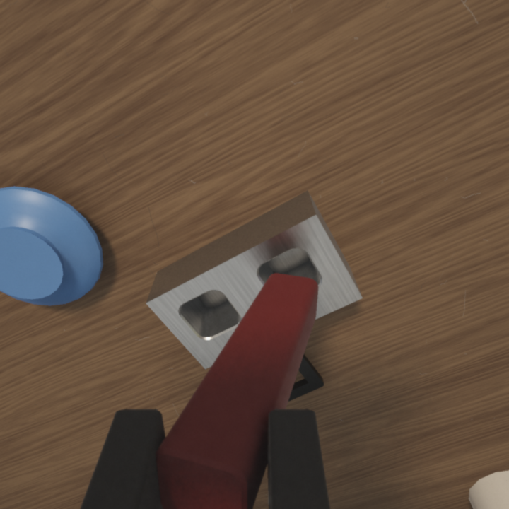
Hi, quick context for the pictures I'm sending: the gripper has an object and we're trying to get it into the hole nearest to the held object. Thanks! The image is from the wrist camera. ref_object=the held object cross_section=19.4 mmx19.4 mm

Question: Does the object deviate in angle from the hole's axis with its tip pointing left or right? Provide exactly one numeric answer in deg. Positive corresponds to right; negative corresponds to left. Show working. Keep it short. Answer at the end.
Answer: Tip at (292, 297)
50 mm back along its center line: (253, 380)
If it were straight, that would be at (308, 403)
The difference has a component of 51.0 px left
At about 3.62 px/mm, that's 51.0 / 3.62 = 14.1 mm
Its back end leans asin(14.1 / 50) = 16° that way, so its tip points right
=> 16
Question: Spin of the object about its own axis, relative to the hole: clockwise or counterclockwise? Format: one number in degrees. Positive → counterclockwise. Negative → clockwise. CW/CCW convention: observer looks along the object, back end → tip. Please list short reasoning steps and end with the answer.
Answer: Across its tip, its midline runs from (269, 294) to (315, 301)
Matched to the hole, that would run from (272, 304) to (313, 290)
So it's rolled about 30° clockwise
=> -30
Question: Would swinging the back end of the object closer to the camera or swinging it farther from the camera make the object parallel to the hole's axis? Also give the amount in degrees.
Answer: Farther, 11°
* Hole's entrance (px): (289, 276)
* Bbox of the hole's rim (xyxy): [254, 245, 324, 305]
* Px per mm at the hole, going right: 2.4
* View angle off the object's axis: 30°
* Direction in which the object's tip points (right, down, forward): [0.29, -0.37, 0.88]
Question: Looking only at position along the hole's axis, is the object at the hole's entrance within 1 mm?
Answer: No
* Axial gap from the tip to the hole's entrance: 15.6 mm
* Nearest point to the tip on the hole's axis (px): (293, 299)
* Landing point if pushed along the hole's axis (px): (288, 275)
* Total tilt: 19°
